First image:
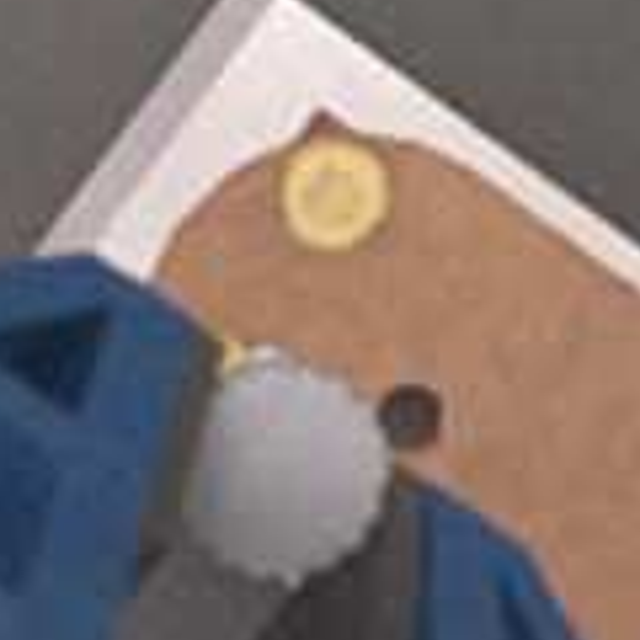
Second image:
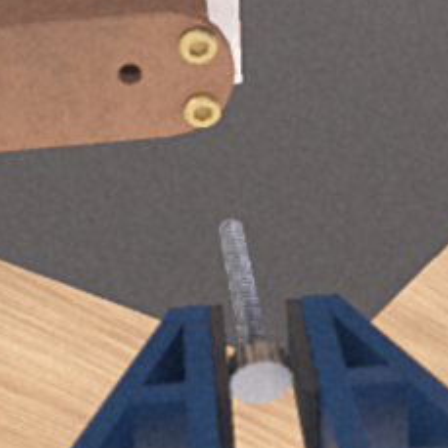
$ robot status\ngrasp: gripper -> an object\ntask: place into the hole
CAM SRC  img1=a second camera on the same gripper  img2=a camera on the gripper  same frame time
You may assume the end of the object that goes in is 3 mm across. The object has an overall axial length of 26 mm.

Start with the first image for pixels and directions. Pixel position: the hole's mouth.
(409, 419)
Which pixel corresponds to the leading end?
(265, 384)
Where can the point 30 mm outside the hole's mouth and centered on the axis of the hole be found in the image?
(474, 516)
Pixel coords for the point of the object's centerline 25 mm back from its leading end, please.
(280, 467)
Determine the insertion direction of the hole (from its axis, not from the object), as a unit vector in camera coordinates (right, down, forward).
[-0.18, 0.05, 0.98]
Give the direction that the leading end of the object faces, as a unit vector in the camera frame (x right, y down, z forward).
[-0.15, 0.07, 0.99]
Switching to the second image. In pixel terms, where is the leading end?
(230, 227)
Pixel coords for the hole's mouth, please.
(130, 74)
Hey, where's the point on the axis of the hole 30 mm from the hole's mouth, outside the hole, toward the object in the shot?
(137, 205)
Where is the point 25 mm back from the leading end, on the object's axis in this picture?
(259, 376)
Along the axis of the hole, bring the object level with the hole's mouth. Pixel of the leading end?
(207, 67)
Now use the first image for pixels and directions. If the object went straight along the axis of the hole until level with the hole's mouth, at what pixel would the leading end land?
(230, 294)
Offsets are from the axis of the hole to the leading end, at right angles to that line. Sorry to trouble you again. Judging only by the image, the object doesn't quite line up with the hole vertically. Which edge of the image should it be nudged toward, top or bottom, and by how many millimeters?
Bottom, 6.8 mm
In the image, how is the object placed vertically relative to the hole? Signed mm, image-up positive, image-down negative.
+6.8 mm
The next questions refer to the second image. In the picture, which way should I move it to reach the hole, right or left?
left
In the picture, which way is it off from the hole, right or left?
right
